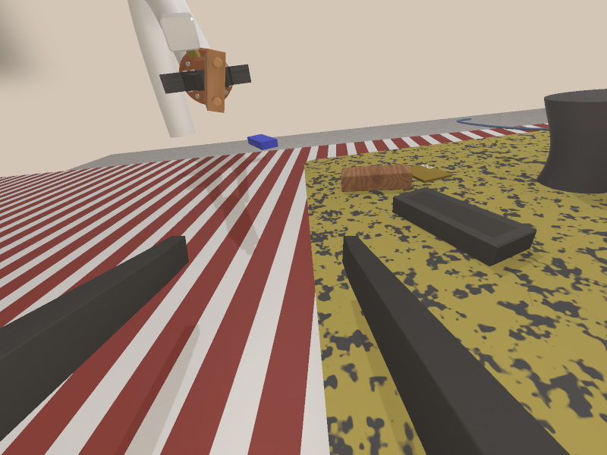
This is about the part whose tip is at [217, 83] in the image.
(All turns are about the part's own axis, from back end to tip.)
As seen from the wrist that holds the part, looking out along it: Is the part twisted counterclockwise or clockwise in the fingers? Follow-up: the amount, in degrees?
16° counterclockwise

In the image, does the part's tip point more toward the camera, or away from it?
Toward

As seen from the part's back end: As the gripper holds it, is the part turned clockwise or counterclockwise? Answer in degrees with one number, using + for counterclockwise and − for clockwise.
+16
